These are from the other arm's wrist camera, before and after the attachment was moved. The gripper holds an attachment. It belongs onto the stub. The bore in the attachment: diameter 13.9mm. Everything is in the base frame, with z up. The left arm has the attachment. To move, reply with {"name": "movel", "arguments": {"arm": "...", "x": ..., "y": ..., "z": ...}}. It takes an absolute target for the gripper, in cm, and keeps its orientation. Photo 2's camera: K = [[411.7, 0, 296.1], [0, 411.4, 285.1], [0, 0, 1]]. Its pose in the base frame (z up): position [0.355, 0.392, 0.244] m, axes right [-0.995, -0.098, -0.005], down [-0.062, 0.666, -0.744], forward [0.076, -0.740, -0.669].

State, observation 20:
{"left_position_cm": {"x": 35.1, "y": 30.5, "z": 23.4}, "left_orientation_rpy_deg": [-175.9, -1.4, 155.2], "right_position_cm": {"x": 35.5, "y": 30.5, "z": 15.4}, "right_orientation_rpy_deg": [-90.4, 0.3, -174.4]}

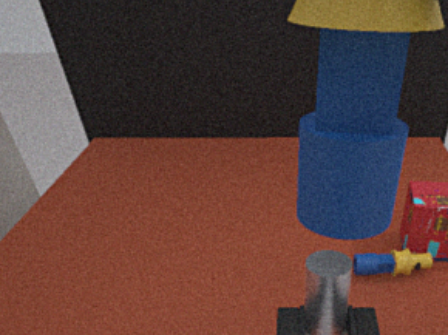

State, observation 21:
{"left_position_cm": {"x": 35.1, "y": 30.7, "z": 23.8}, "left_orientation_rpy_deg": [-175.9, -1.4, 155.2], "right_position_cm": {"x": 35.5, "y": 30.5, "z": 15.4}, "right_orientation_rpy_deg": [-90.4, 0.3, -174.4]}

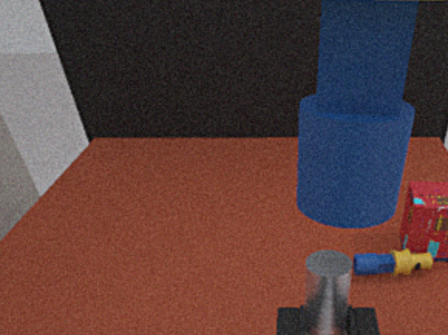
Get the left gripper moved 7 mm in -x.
{"name": "movel", "arguments": {"arm": "left", "x": 34.4, "y": 30.7, "z": 23.8}}
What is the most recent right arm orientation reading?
[-90.4, 0.3, -174.4]
